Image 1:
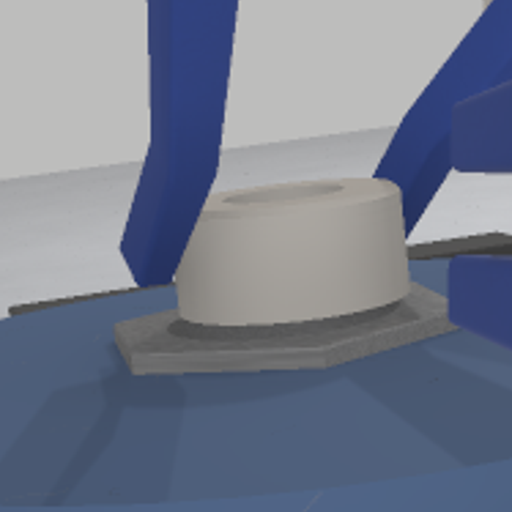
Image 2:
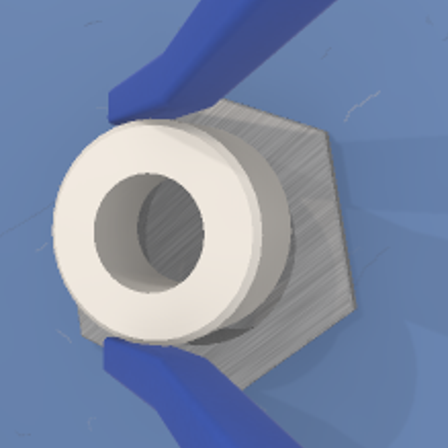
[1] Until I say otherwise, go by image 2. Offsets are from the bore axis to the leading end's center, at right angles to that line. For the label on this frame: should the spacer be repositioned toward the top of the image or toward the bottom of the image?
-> Bottom

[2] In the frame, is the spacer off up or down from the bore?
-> up

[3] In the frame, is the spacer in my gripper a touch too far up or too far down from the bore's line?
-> up
